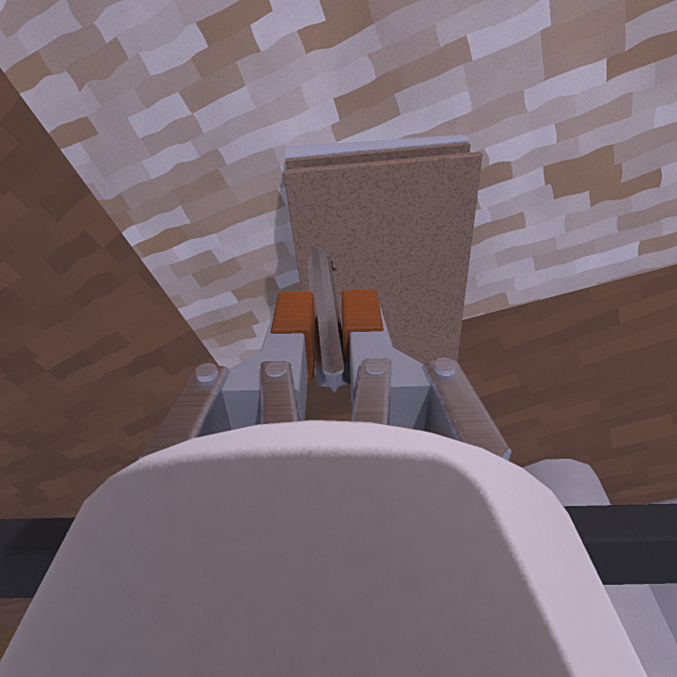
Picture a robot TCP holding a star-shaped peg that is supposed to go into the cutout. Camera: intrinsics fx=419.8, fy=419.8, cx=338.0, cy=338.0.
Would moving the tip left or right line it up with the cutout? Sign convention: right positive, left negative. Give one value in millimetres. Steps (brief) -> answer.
Tip at x=318, y=253, cutout at x=327, y=268
Gap along the axis ≈ 26.9 mm
Pushed straight in, it lands at x=318, y=225
Its miss has a component of 7.8 px left
Scale that way ≈ 2.28 px/mm
Offset = 7.8 / 2.28 = 3.4 mm
Answer: +3.4
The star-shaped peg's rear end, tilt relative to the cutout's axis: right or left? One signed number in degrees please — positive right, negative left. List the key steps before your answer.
Tip at x=318, y=253
50 mm back along its center line: x=328, y=335
If it were straight, that would be at x=318, y=333
The difference has a component of 9.8 px right
At about 3.57 px/mm, that's 9.8 / 3.57 = 2.7 mm
Its rear end leans asin(2.7 / 50) = 3° that way, so its tip points left
Answer: +3
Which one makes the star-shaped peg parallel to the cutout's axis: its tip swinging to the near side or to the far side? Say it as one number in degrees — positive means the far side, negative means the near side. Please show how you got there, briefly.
Tip at x=318, y=253
50 mm back along its center line: x=328, y=335
If it were straight, that would be at x=318, y=333
The difference has a component of 3.0 px to the far side
At about 2.86 px/mm, that's 3.0 / 2.86 = 1.0 mm
Its rear end leans asin(1.0 / 50) = 1° that way, so its tip points to the near side
Answer: +1
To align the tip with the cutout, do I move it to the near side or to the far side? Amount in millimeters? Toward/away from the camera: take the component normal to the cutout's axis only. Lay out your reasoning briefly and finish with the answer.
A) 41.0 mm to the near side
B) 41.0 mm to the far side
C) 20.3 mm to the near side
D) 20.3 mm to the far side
Tip at x=318, y=253, cutout at x=327, y=268
Gap along the axis ≈ 26.9 mm
Pushed straight in, it lands at x=318, y=225
Its miss has a component of 42.9 px to the near side
Scale that way ≈ 2.11 px/mm
Offset = 42.9 / 2.11 = 20.3 mm
Answer: D
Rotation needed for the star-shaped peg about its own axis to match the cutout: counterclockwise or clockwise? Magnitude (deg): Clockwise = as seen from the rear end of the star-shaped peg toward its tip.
3 degrees counterclockwise
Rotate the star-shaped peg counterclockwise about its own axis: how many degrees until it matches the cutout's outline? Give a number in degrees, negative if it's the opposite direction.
+3
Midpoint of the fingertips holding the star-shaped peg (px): x=328, y=315
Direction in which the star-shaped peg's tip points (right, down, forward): [-0.09, -0.62, 0.78]
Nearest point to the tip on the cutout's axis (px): x=328, y=299
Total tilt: 3 degrees
